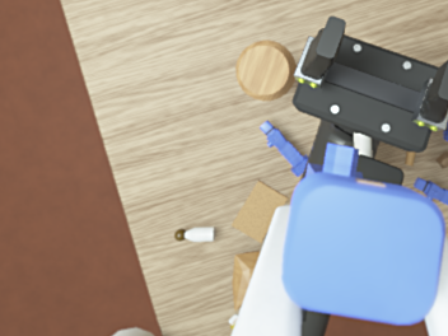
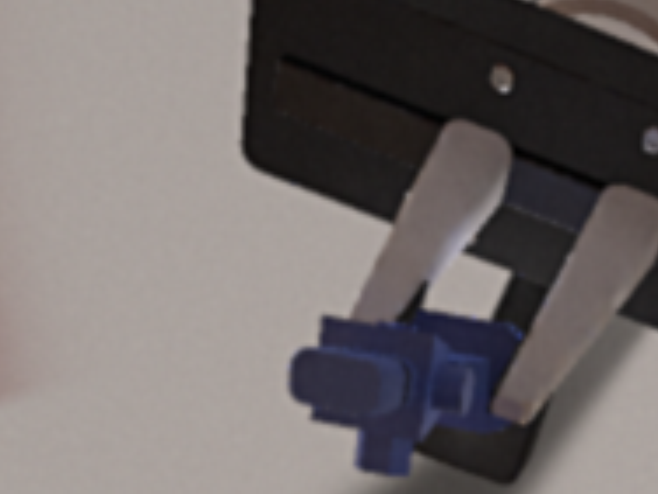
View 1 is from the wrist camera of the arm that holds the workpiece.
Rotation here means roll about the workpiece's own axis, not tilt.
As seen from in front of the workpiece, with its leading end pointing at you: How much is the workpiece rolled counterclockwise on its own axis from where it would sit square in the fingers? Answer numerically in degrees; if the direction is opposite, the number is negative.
+11
